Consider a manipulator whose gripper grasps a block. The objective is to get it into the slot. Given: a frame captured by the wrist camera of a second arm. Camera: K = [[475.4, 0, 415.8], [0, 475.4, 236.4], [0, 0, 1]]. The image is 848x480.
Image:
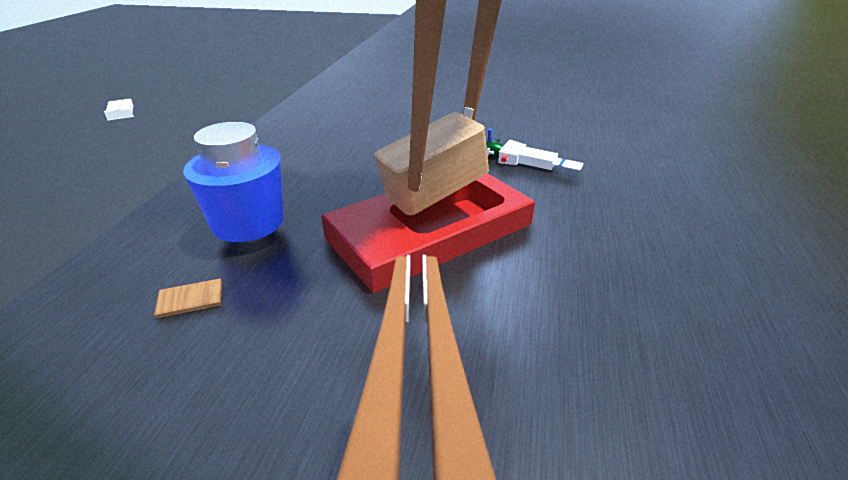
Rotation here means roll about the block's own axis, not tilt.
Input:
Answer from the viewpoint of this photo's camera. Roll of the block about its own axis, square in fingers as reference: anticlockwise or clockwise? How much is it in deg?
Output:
30° clockwise
